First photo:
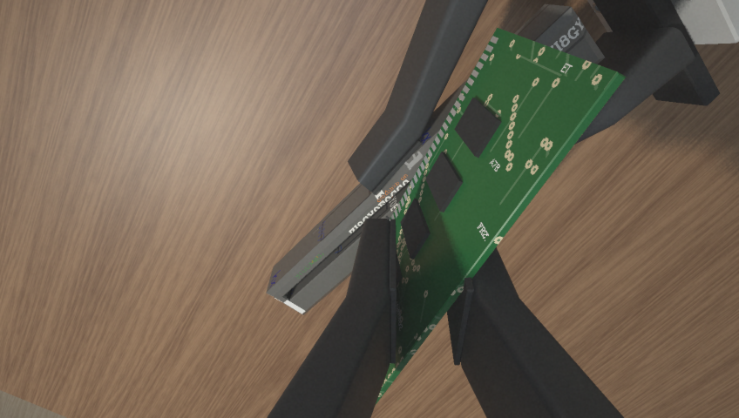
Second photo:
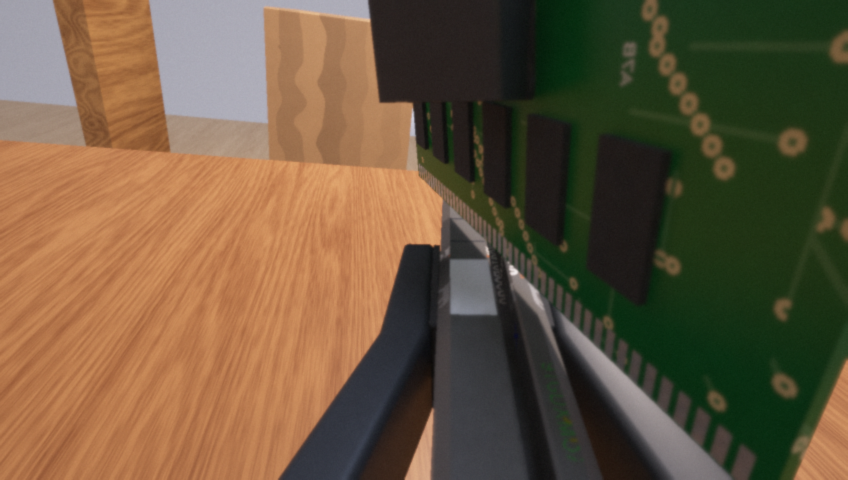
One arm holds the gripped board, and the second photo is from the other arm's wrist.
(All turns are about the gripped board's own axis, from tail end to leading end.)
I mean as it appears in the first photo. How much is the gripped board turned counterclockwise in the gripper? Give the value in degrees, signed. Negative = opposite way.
-26
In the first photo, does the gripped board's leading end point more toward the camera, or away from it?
away
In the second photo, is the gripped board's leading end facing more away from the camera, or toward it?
away
